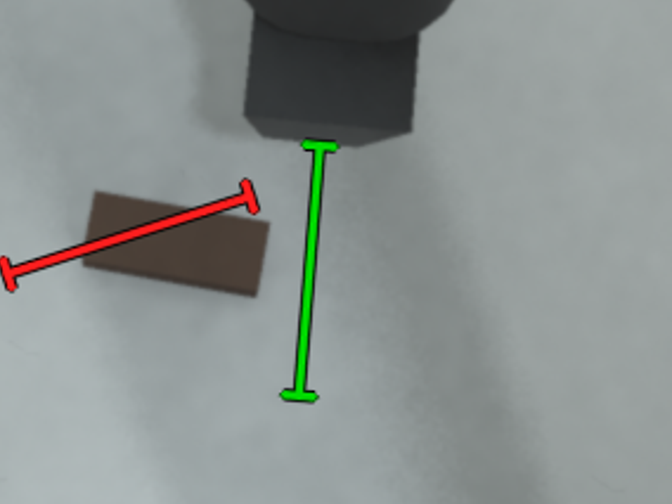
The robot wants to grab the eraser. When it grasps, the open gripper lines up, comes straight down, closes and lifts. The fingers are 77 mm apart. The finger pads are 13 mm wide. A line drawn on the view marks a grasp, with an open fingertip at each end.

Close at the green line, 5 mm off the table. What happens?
The fingers miss it, and close on air.
